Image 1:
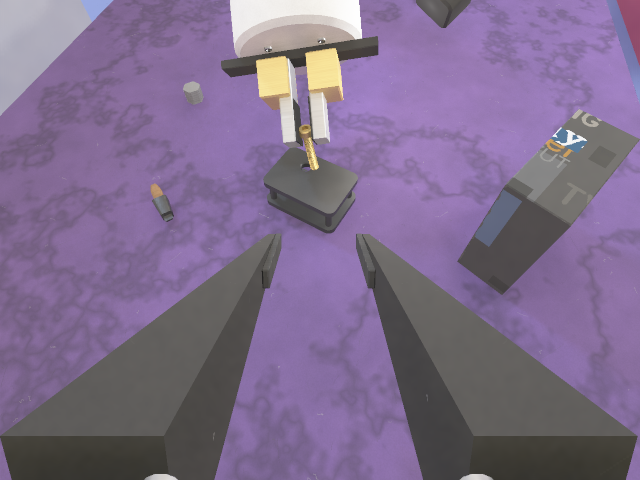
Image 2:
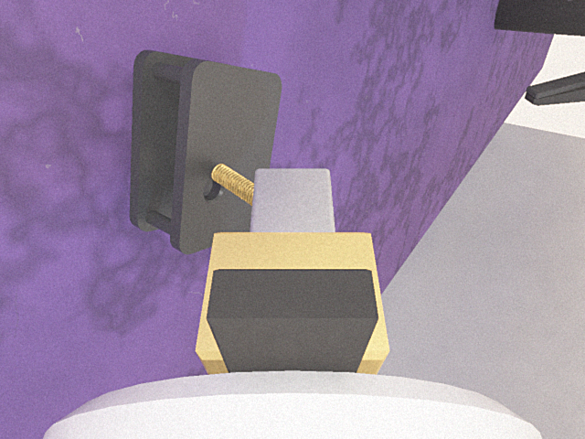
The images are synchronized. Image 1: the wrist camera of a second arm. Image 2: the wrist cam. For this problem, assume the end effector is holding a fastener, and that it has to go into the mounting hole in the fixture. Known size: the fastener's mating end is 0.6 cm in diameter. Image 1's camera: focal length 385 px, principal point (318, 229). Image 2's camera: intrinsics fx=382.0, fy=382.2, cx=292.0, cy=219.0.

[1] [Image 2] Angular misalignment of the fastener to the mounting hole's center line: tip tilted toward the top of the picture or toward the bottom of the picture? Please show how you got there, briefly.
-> Tip at (218, 171)
10 mm back along its center line: (240, 186)
If it were straight, that would be at (242, 180)
The difference has a component of 5.8 px toward the bottom of the picture
At about 3.32 px/mm, that's 5.8 / 3.32 = 1.7 mm
Its back end leans asin(1.7 / 10) = 10° that way, so its tip points toward the top of the picture
Final answer: up
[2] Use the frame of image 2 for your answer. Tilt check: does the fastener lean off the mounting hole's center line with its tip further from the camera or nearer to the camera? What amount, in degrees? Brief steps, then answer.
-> If it were straight, the fastener would be seen about 49° from end-on
It's seen about 53° from end-on
Its back end leans 53 - 49 = 4° further from the camera, so its tip points nearer to the camera
Final answer: 4° nearer
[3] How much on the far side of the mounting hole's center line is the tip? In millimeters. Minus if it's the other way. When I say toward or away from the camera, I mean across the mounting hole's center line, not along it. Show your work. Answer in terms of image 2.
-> Image 2: tip at (218, 171), mounting hole at (214, 189)
Image 1: tip at (314, 167), mounting hole at (306, 166)
Let g be the gap along the axis, d the offset away from image 2's camera, and s the offset downward in image 2
s ≈ -5.8 mm
In image 2 it looks -0.9 mm out along the axis: 0.75 g + 0.66 d + 0.02 s = -0.9
In image 1 it looks -1.0 mm out along the axis: 0.67 g - 0.41 d + 0.62 s = -1.0
Solving: g = 1.9 mm, d = -3.3 mm
Final answer: -3.3
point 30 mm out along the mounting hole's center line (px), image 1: (304, 136)
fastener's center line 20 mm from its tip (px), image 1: (309, 146)
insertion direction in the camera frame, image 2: [-0.81, -0.33, 0.48]
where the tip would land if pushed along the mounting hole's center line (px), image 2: (214, 170)
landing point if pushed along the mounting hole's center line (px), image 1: (314, 169)
